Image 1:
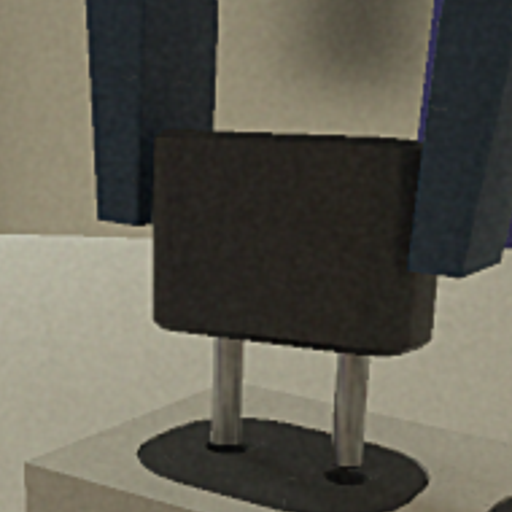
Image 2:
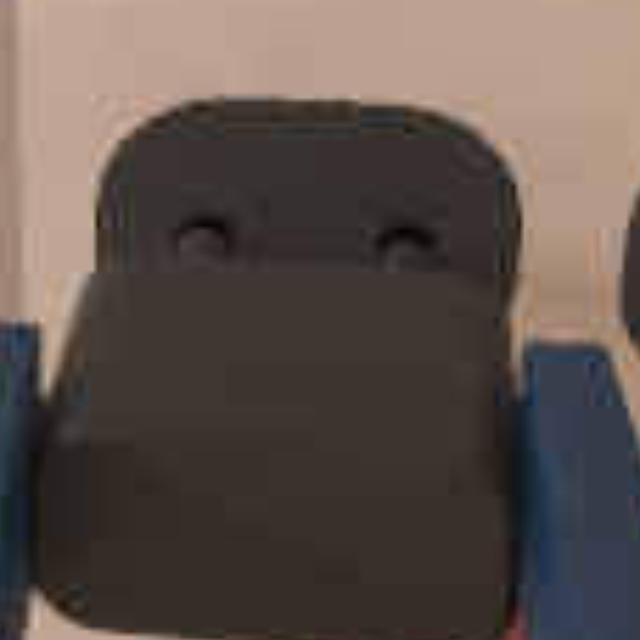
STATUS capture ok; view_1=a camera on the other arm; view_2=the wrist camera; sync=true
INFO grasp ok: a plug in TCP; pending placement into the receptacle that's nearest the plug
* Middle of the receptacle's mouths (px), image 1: [284, 461]
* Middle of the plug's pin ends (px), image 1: [284, 455]
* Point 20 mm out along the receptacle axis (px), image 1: [296, 321]
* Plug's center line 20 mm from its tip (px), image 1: [291, 312]
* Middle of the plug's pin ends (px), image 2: [304, 251]
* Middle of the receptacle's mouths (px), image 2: [306, 245]
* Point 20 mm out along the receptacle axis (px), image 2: [307, 385]
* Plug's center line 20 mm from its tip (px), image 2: [289, 377]
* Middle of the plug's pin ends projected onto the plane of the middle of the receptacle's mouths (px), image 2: [304, 245]
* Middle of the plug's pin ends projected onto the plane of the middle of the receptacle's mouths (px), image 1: [283, 461]
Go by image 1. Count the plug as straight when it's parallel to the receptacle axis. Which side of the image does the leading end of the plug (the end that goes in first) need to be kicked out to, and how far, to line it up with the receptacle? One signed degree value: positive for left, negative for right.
2°
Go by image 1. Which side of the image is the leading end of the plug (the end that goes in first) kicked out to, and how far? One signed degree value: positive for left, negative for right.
-2°
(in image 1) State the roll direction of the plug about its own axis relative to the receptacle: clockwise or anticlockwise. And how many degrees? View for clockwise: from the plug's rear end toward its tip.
1° anticlockwise
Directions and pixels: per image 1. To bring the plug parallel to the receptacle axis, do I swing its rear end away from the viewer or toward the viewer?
Toward
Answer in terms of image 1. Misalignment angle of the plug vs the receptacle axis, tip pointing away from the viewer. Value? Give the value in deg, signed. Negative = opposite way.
-5
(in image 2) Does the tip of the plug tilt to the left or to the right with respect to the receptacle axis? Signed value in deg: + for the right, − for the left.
4
